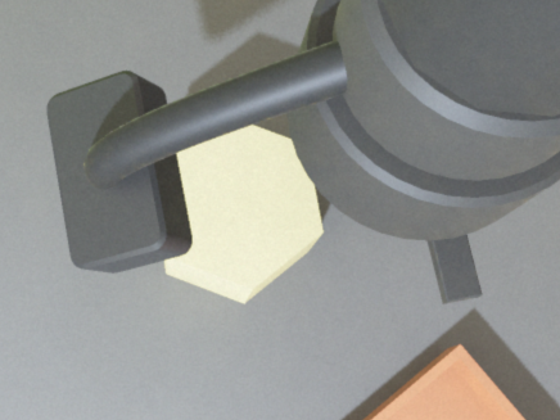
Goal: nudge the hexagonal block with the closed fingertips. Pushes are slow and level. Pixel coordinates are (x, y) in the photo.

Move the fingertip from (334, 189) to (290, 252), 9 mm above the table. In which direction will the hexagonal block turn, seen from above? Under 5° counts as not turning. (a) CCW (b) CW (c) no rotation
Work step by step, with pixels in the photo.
In the photo, it goes mostly down.
The center of mass is at (233, 211). Projected to the push's height, it's at (231, 218).
The push's line passes right of the center of mass.
Pushing down, right of the center of mass, turns it clockwise.
Answer: b
